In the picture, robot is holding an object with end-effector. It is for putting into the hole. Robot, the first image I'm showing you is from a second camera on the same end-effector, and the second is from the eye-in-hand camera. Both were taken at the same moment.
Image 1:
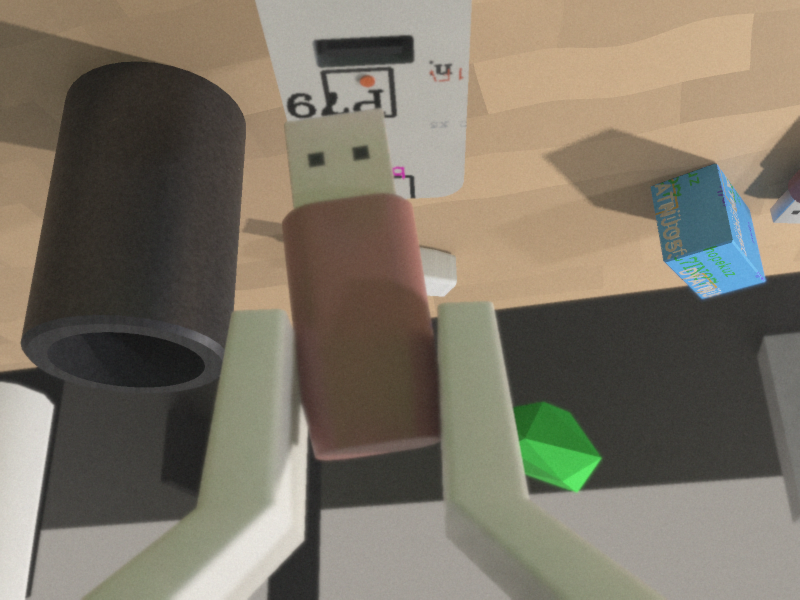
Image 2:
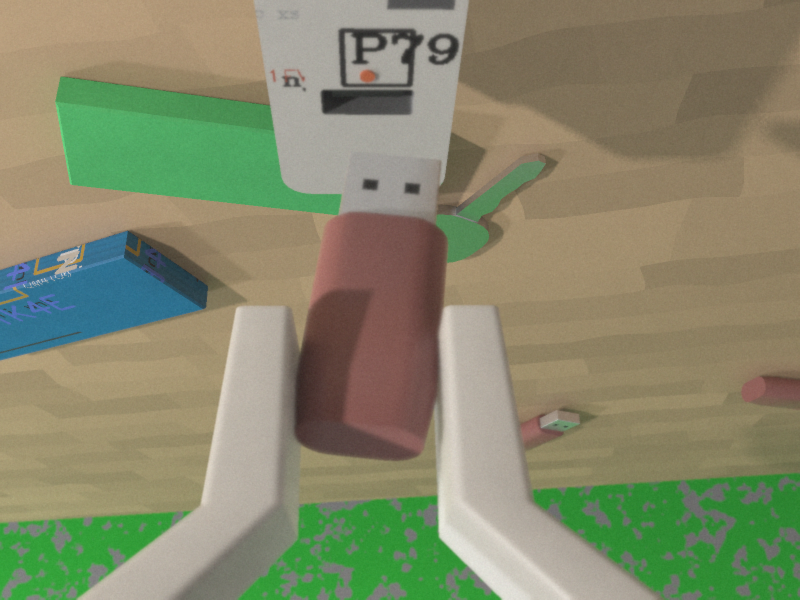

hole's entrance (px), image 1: x=364, y=51
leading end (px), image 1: x=334, y=123
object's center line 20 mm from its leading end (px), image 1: x=355, y=276
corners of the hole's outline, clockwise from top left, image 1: x=311, y=39, x=413, y=34, x=414, y=63, x=317, y=68
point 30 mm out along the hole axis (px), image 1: x=364, y=260
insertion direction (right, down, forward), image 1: [-0.02, -0.91, 0.42]
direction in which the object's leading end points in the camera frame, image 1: [-0.14, -0.94, 0.30]
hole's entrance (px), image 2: x=367, y=102
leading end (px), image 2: x=395, y=166
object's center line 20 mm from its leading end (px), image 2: x=378, y=288
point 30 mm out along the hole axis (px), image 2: x=368, y=295
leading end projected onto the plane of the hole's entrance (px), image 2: x=393, y=101
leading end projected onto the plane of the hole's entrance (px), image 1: x=335, y=53
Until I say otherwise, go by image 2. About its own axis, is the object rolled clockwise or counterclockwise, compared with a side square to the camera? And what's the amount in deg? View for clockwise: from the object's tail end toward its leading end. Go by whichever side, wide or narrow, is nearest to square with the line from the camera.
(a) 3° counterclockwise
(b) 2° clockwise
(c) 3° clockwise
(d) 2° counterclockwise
a
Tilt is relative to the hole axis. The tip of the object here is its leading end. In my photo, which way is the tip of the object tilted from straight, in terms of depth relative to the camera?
Away from the camera
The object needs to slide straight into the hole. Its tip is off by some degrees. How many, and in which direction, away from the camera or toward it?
8 degrees, away from the camera.
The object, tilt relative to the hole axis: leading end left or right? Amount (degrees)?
6° right
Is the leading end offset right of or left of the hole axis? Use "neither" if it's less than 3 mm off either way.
right
